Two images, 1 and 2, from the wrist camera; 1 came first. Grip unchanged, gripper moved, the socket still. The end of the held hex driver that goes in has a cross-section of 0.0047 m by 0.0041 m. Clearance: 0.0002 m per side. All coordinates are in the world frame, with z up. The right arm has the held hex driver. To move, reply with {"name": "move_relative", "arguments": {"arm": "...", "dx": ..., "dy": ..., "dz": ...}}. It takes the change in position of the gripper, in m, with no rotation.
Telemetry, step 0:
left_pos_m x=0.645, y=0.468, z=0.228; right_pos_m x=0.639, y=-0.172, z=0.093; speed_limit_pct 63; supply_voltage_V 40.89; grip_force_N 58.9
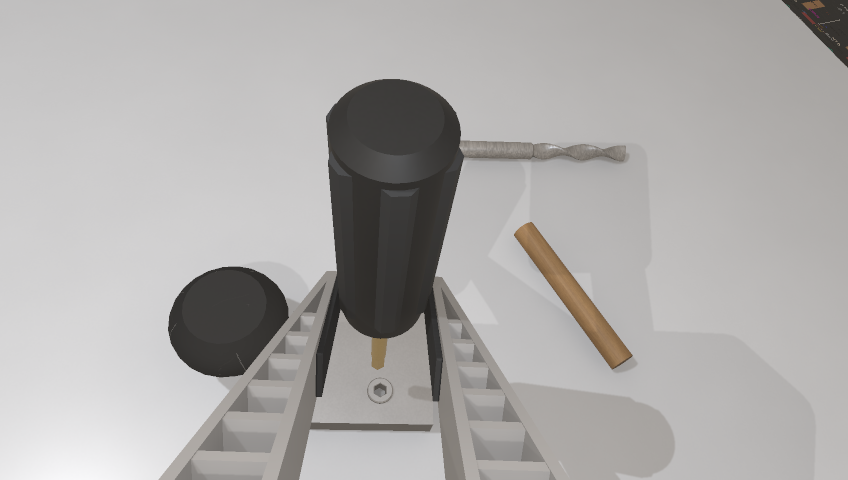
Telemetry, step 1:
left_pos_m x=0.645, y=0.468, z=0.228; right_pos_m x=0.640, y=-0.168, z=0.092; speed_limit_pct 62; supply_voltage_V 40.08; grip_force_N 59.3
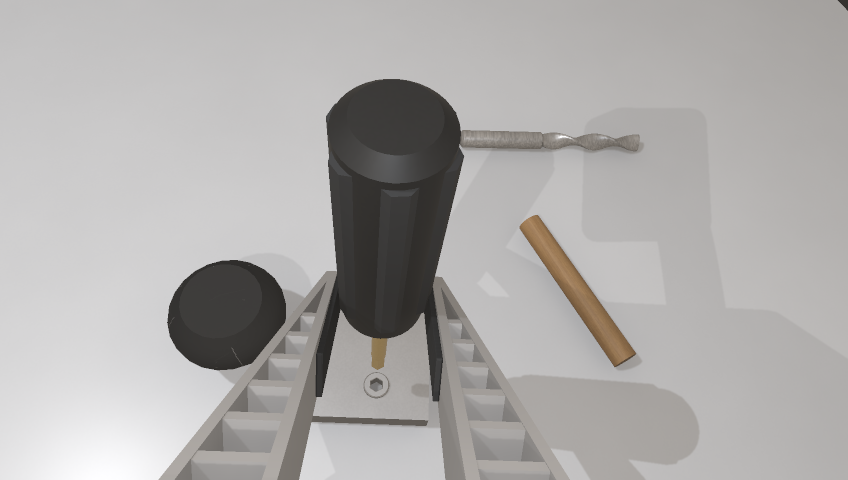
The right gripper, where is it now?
x=0.640, y=-0.168, z=0.092
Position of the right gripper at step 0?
x=0.639, y=-0.172, z=0.093
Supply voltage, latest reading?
40.08 V
